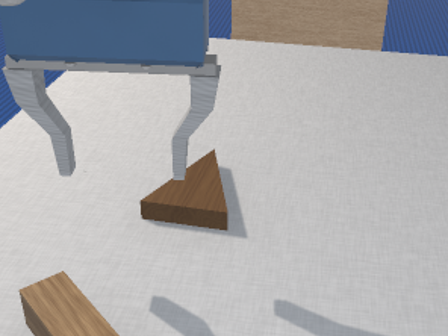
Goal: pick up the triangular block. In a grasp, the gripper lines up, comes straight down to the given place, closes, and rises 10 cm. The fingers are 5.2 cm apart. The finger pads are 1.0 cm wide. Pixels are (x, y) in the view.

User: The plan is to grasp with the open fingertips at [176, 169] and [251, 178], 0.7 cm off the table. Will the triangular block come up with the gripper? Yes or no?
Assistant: Yes
